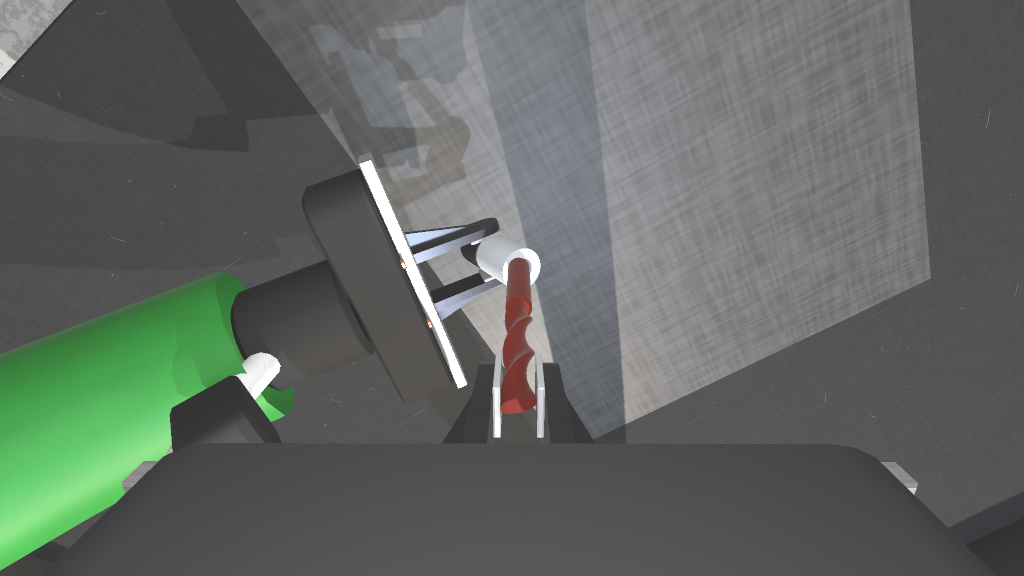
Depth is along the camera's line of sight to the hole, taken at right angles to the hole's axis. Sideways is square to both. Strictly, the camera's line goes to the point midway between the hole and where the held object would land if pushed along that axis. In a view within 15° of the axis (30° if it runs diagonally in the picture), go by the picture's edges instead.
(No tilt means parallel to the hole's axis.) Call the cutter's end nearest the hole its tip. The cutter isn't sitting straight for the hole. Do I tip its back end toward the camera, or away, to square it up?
Away
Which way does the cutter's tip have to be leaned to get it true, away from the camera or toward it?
Toward
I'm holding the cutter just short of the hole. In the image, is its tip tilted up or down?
Up
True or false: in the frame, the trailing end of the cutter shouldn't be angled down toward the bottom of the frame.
True
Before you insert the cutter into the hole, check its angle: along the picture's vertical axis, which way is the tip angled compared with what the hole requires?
Up
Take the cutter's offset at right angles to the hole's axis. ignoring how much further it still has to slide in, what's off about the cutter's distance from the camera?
it's too close
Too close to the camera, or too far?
Too close.
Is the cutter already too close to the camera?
Yes
